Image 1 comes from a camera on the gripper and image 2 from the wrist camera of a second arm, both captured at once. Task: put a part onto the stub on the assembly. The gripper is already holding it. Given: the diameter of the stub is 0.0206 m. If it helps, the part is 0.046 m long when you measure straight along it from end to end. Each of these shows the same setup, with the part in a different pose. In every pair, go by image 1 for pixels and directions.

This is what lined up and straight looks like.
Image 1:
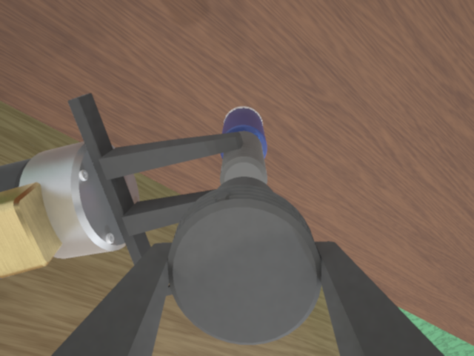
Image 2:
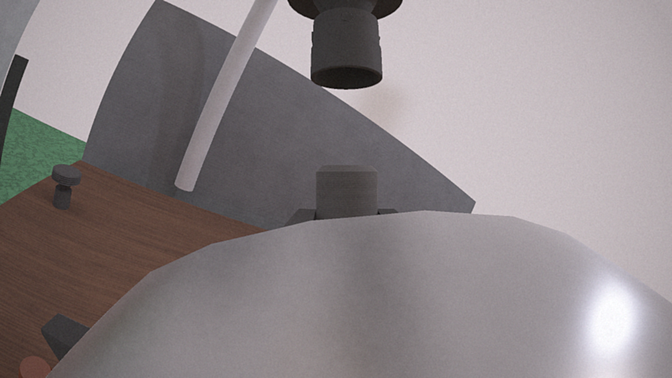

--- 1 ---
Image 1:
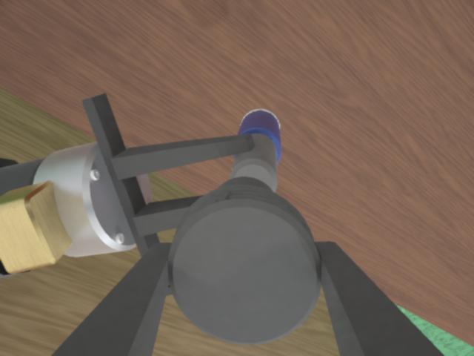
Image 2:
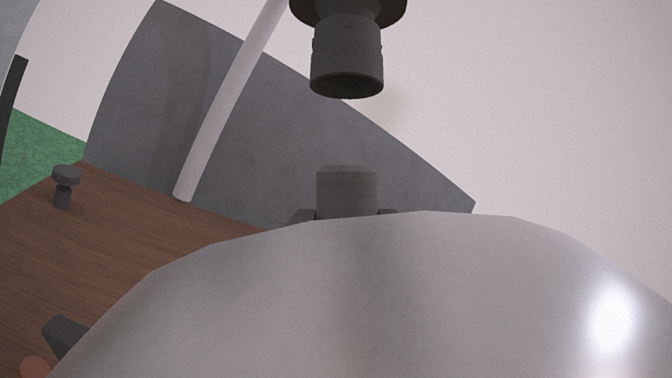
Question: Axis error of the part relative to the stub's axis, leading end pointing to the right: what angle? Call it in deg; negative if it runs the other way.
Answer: -4
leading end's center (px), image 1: (244, 208)
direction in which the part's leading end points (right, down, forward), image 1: [0.01, -0.33, 0.94]

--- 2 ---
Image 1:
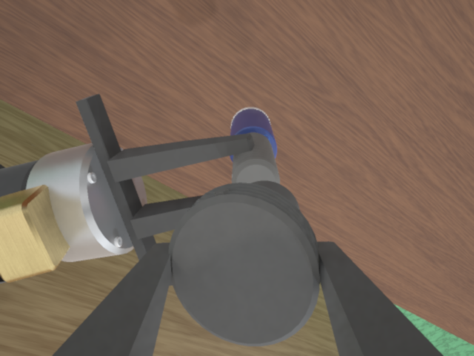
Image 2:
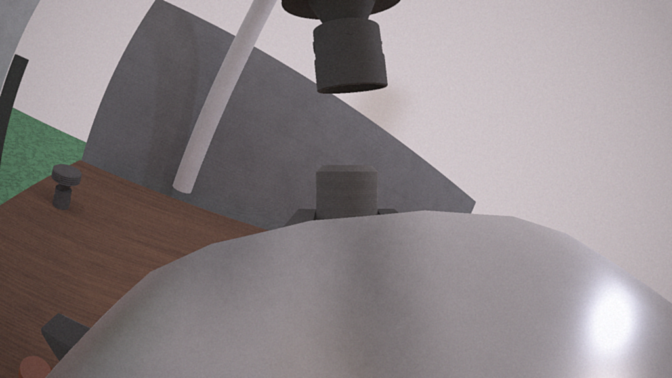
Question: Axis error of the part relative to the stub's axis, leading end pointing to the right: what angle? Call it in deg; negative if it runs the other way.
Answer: +11
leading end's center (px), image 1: (265, 213)
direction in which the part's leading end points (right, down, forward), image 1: [0.21, -0.28, 0.94]

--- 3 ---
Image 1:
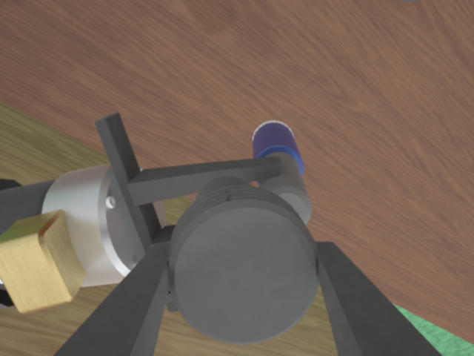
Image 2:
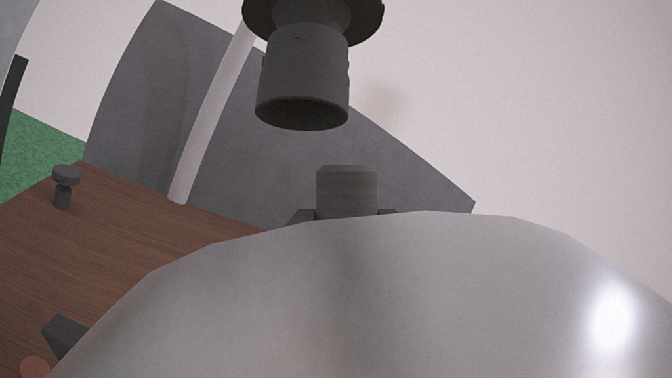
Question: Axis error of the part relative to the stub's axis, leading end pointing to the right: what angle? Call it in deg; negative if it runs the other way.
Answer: -10
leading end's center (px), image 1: (227, 208)
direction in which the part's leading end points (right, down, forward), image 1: [-0.13, -0.33, 0.93]
